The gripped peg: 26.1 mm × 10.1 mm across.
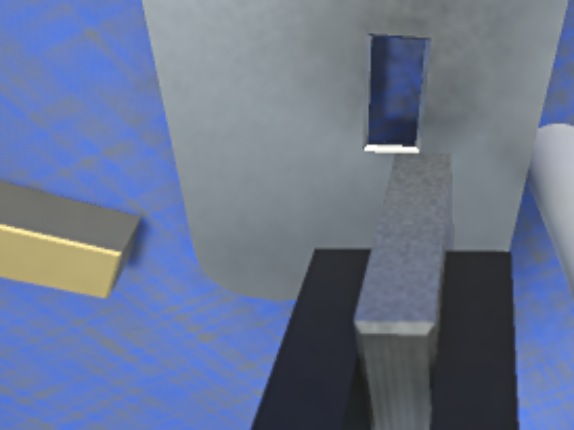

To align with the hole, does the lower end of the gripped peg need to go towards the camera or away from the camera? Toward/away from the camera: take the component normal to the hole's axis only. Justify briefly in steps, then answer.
Leading end at [426, 205], hole at [395, 98]
Gap along the axis ≈ 19.2 mm
Pushed straight in, it lands at [424, 144]
Its miss has a component of 46.8 px away from the camera
Scale that way ≈ 3.83 px/mm
Offset = 46.8 / 3.83 = 12.2 mm
Answer: Towards
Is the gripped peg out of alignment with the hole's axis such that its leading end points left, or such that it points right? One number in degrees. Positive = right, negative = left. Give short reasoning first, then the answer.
Leading end at [426, 205]
30 mm back along its center line: [407, 338]
If it were straight, that would be at [433, 345]
The difference has a component of 25.1 px left
At about 6.81 px/mm, that's 25.1 / 6.81 = 3.7 mm
Its tail end leans asin(3.7 / 30) = 7° that way, so its leading end points right
Answer: +7
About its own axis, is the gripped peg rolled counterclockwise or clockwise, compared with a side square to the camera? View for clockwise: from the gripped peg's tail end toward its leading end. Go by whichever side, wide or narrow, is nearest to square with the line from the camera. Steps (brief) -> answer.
Across its leading end, its midline runs from [405, 204] to [447, 205]
Square to the camera, that would run from [406, 202] to [447, 207]
So it's rolled about 9° counterclockwise
Answer: Counterclockwise
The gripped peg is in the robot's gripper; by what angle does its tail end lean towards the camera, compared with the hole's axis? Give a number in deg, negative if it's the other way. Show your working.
If it were straight, the gripped peg would be seen about 44° from end-on
It's seen about 41° from end-on
Its tail end leans 44 - 41 = 3° towards the camera, so its leading end points away from the camera
Answer: +3
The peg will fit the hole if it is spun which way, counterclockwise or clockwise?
clockwise
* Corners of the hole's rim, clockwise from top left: [371, 38], [425, 42], [415, 149], [367, 147]
